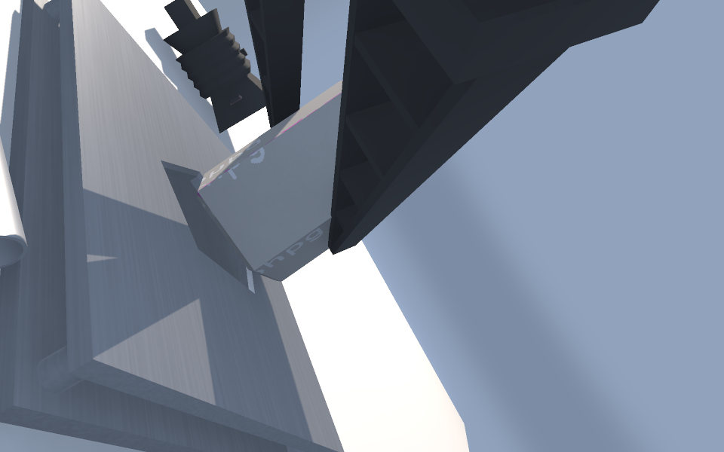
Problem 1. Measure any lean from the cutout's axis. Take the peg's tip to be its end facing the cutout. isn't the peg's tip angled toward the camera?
yes
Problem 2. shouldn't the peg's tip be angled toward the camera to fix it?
no
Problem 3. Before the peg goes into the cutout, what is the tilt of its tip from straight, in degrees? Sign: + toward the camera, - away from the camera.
+4°
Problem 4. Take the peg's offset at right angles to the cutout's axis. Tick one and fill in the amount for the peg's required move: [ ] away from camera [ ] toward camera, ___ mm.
Toward camera, 3.7 mm
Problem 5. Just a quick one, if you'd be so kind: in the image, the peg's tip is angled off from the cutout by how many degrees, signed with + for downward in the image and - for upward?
+4°
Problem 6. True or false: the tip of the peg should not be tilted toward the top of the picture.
False
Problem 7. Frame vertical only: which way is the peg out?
Toward the bottom
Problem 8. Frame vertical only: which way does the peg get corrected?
Toward the top
